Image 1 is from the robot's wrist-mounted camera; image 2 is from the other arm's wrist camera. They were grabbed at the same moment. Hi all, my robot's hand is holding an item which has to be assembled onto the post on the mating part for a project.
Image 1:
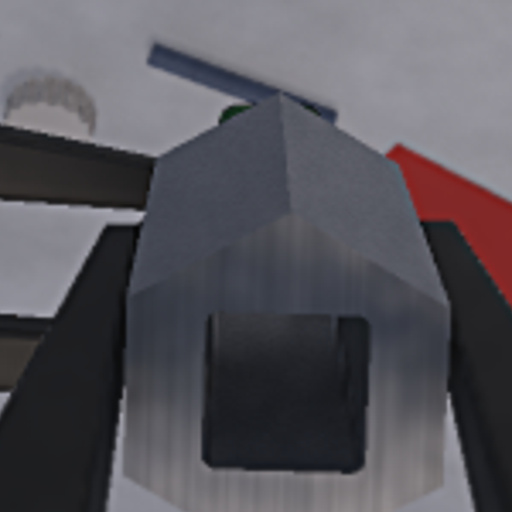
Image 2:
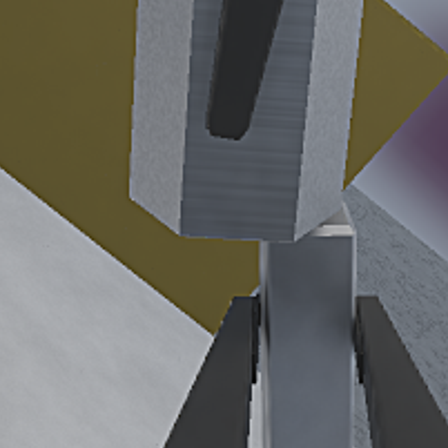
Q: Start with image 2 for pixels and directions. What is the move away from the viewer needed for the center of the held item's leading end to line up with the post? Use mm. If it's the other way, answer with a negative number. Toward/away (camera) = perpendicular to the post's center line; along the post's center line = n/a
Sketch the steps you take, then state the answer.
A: Image 2: leading end at (235, 205), post at (306, 211)
Image 1: leading end at (275, 227), post at (278, 317)
Let g be the gap along the axis, d the offset away from image 2's camera, and s the offset to the right in image 2
s ≈ -9.9 mm
In image 2 it looks 0.9 mm out along the axis: 0.93 g + 0.37 d + 0.01 s = 0.9
In image 1 it looks 0.1 mm across the axis (right is positive): 0.99 d - 0.12 s = 0.1
Solving: g = 1.5 mm, d = -1.1 mm
Answer: 1.1
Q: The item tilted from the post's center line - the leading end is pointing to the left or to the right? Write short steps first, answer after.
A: Leading end at (235, 205)
10 mm back along its center line: (240, 136)
If it were straight, that would be at (233, 136)
The difference has a component of 6.8 px to the right
At about 7.33 px/mm, that's 6.8 / 7.33 = 0.9 mm
Its tail end leans asin(0.9 / 10) = 5° that way, so its leading end points to the left
Answer: left
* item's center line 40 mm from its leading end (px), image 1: (284, 369)
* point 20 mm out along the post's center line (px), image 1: (280, 370)
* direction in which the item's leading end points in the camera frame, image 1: [0.03, -0.13, 0.99]
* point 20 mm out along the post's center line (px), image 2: (306, 73)
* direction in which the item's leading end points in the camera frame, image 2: [-0.08, 0.95, 0.30]
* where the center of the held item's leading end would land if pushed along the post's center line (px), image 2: (235, 215)
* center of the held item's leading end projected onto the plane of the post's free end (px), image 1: (275, 224)
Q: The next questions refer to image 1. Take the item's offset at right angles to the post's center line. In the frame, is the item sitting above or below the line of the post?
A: Above
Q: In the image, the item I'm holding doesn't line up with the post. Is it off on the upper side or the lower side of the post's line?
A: upper
